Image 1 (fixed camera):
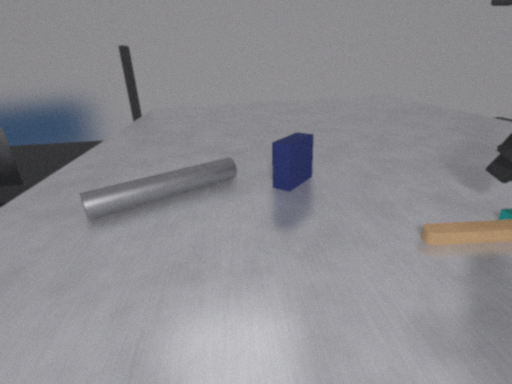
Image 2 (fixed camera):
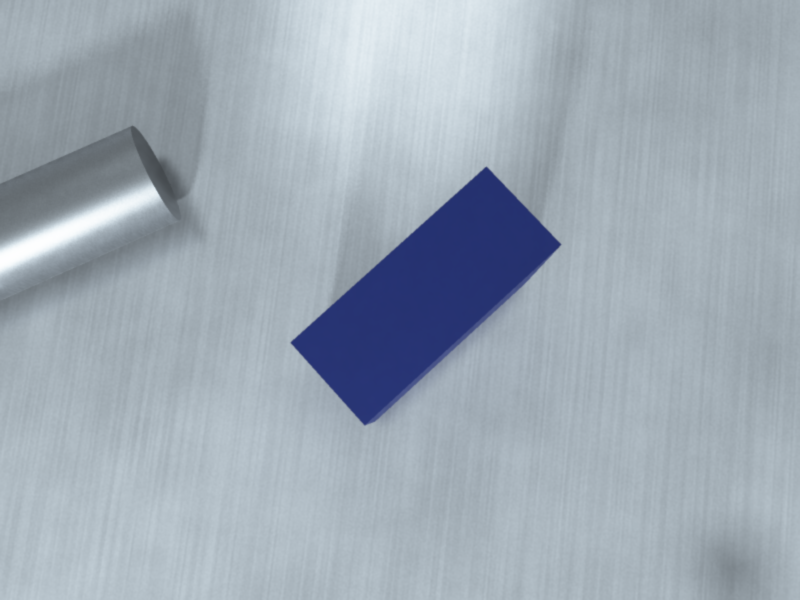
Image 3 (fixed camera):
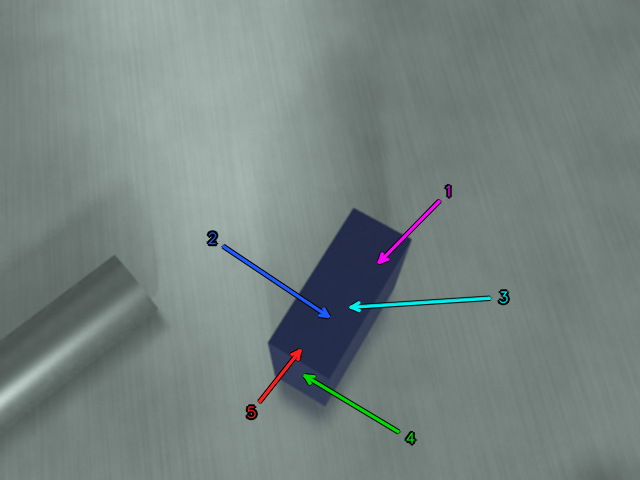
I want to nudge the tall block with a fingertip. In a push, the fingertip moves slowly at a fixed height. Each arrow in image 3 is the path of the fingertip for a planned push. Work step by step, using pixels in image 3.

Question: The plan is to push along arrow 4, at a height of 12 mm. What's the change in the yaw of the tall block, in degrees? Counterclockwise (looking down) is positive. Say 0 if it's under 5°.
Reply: Center of mass: [338, 312]
Path: [398, 431] to [305, 376]
Looking along the push, its line passes 27 mm left of the center of mass.
Pushing on the left turns it clockwise.
Answer: -32
